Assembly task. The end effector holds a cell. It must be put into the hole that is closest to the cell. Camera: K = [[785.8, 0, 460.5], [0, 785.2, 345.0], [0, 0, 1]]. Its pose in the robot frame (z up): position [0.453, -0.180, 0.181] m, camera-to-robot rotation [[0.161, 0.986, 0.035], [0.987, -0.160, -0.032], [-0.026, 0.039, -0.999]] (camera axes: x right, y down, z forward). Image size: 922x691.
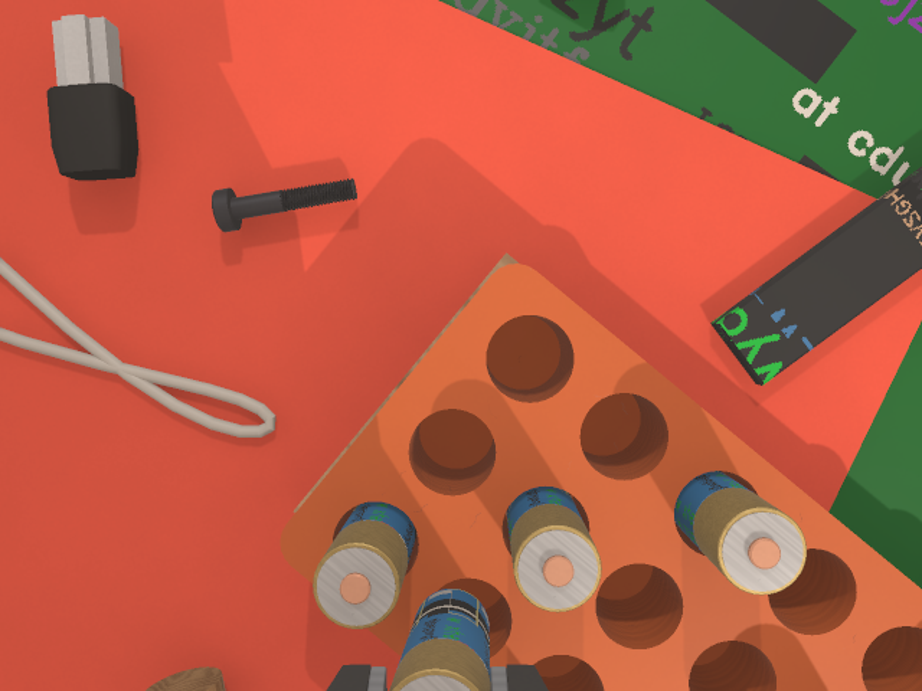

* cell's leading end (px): (451, 626)
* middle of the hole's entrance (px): (468, 620)
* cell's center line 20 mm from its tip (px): (446, 657)
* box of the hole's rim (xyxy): [425, 578, 511, 663]
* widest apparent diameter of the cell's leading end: 77 px
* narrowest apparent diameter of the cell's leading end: 74 px
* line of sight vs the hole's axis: 22 deg
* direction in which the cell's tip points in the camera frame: [0.03, 0.10, 0.99]
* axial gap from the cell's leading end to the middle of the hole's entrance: 0.0019 m
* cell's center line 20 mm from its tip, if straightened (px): (447, 674)
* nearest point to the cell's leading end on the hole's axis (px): (468, 624)
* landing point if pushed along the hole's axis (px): (452, 622)
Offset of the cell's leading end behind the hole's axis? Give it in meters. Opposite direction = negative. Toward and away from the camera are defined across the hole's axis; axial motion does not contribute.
0.0005
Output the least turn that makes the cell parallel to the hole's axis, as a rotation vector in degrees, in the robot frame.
[1, 8, 0]
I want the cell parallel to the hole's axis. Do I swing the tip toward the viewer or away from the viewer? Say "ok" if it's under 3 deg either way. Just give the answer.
toward
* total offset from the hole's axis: 0.0032 m
